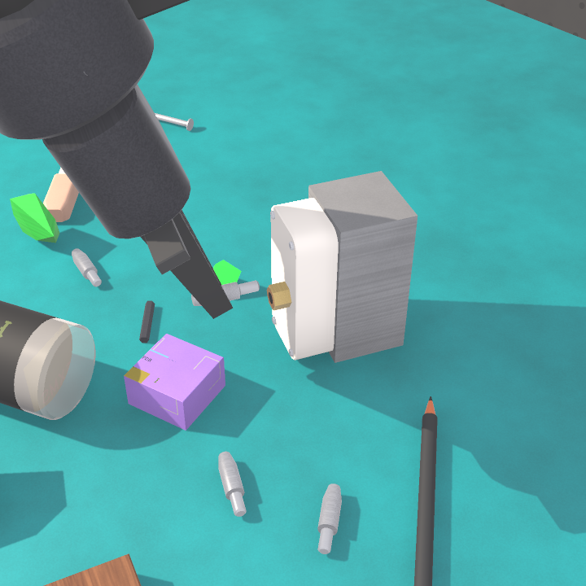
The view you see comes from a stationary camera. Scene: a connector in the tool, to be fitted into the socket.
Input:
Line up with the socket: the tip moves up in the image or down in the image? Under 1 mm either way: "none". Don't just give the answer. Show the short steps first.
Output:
Tip at (258, 285), socket at (270, 298)
Gap along the axis ≈ 4.3 mm
Pushed straight in, it lands at (266, 283)
Its miss has a component of 15.1 px up in the image
Scale that way ≈ 1.99 px/mm
Offset = 15.1 / 1.99 = 7.6 mm
Answer: down
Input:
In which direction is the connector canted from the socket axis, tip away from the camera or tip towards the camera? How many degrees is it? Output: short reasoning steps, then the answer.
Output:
If it were straight, the connector would be seen about 77° from end-on
It's seen about 77° from end-on
Its tail end leans 77 - 77 = 0°
Answer: 0 deg
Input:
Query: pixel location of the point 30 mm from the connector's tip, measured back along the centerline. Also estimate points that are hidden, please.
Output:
(200, 298)
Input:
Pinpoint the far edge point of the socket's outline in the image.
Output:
(269, 298)
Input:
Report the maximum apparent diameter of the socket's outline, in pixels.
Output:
12 px
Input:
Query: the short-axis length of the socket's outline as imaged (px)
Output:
3 px
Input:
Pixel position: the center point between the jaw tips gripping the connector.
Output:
(218, 303)
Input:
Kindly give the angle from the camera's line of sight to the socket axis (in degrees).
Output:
76 deg
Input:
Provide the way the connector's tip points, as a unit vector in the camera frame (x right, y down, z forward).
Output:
[0.94, -0.22, 0.27]
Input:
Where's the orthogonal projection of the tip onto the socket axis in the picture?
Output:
(262, 299)
